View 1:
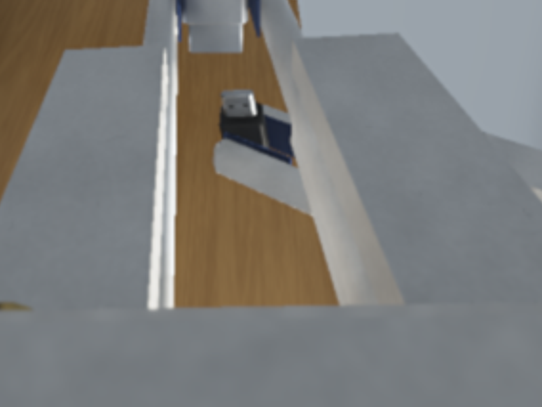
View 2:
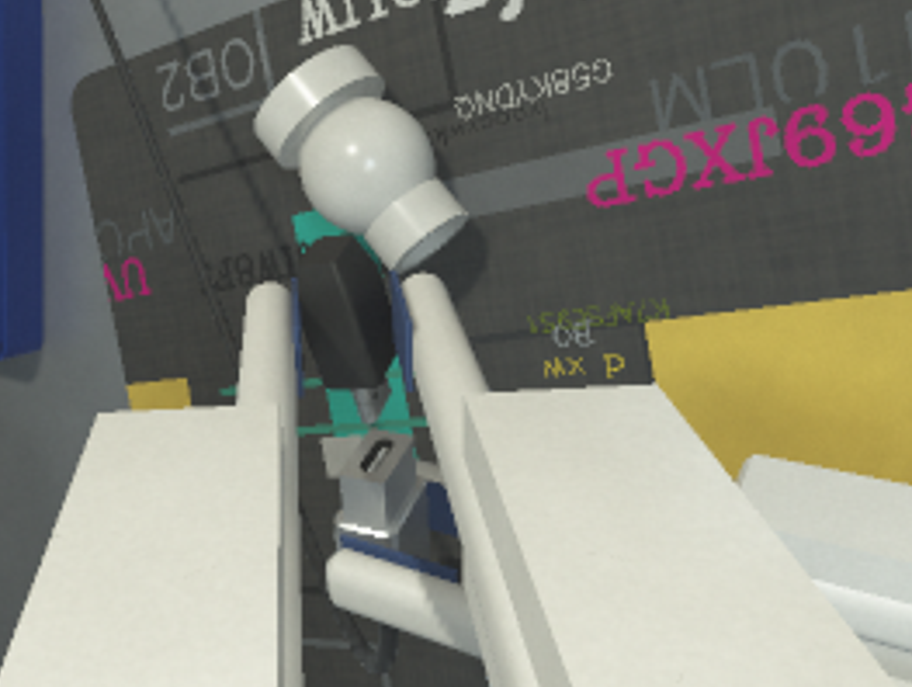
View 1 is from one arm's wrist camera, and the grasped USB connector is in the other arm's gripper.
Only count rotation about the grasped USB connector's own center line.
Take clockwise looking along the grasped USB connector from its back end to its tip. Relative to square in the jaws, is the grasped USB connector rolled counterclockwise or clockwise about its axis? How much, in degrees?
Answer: Clockwise, 24 degrees
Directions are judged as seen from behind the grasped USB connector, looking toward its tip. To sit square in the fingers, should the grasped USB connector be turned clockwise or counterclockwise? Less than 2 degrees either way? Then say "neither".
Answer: Counterclockwise
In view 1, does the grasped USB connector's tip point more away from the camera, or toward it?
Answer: Toward
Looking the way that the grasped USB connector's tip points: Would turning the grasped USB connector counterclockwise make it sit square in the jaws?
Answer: Yes
